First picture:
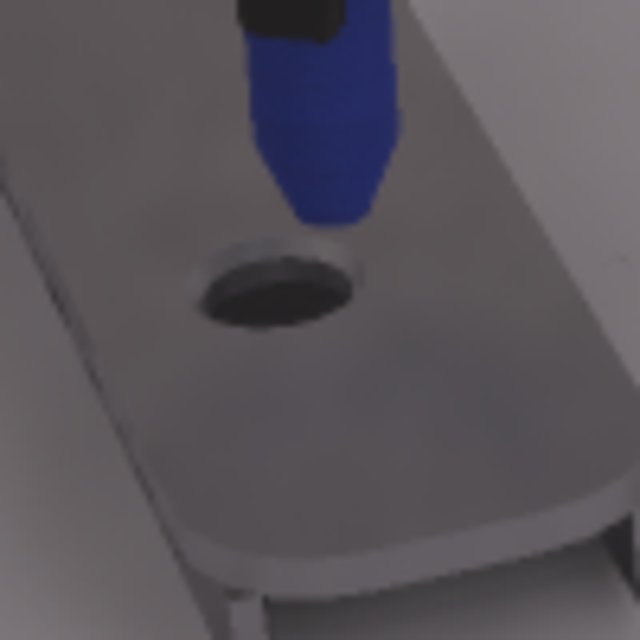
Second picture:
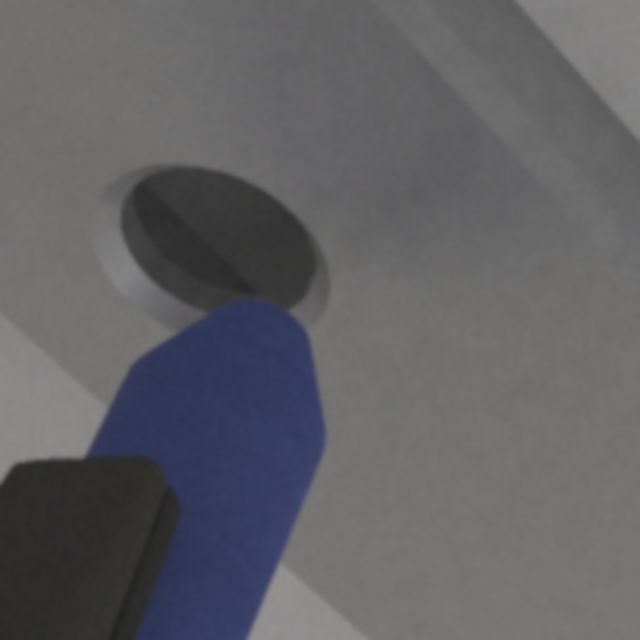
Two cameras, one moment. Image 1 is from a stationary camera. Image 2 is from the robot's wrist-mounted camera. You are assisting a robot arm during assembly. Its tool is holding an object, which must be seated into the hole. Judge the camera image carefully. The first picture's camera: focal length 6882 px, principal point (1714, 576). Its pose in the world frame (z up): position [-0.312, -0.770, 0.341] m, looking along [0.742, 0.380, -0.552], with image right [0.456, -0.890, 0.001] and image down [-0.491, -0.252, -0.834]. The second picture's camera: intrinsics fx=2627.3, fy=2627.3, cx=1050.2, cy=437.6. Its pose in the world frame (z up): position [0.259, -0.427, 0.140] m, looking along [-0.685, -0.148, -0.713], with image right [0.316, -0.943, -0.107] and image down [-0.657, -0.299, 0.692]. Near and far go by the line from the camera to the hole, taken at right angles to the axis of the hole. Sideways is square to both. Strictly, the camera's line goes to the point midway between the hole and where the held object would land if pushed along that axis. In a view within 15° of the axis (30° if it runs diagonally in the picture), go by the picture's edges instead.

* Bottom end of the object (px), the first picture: (332, 210)
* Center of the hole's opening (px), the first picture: (275, 281)
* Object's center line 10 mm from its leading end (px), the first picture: (325, 115)
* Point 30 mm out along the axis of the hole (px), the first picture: (238, 2)
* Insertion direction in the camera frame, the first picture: [0.00, 0.83, 0.55]
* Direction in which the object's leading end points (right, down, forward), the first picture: [-0.04, 0.85, 0.53]
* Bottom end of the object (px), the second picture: (260, 338)
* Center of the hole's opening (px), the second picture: (211, 258)
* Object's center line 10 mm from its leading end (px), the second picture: (215, 437)
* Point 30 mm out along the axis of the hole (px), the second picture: (49, 568)
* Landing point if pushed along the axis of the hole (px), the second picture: (297, 261)
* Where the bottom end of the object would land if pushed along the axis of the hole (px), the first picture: (341, 285)
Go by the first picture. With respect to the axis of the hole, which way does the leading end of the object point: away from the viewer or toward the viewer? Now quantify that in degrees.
1° toward
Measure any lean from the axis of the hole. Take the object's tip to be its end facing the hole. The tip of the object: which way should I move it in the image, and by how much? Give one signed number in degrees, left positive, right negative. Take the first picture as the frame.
-3°
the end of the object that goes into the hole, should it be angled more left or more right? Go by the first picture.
right
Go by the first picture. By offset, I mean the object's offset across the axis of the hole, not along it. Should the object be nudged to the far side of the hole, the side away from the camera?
Yes
